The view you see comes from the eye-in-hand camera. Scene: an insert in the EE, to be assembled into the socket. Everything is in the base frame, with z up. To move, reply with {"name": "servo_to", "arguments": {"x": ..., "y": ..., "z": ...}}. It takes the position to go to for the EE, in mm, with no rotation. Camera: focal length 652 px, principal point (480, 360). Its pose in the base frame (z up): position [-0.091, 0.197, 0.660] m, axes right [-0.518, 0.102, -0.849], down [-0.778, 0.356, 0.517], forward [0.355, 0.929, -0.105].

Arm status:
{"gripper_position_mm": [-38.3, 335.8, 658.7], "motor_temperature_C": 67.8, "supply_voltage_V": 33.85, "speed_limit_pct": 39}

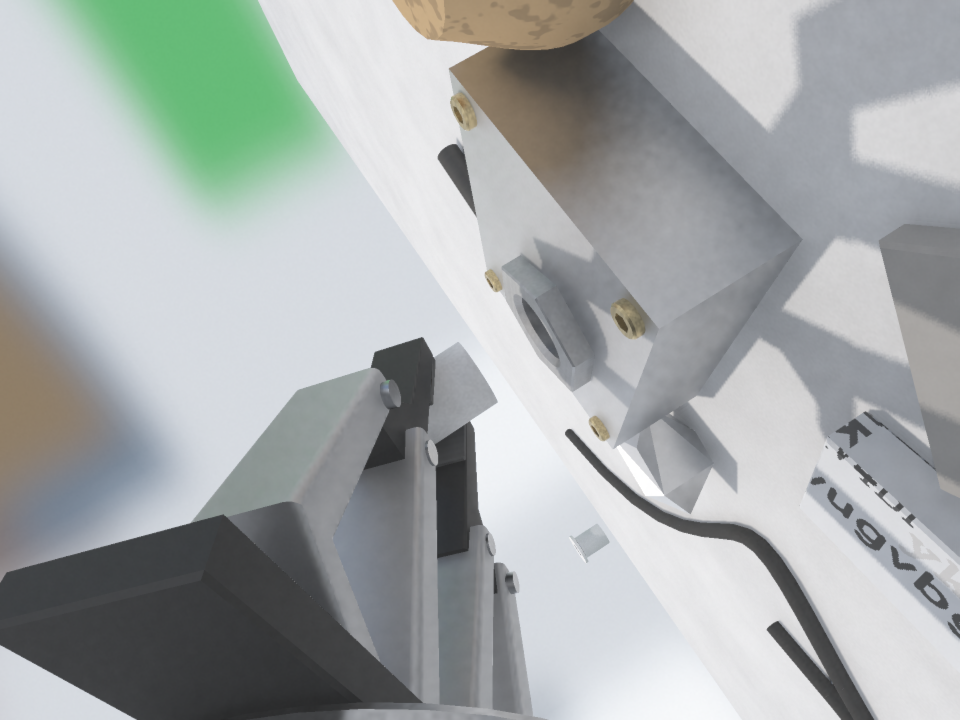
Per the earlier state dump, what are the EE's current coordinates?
[-38.3, 335.8, 658.7]
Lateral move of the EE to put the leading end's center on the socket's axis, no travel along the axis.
{"name": "servo_to", "arguments": {"x": -37.7, "y": 334.6, "z": 658.7}}
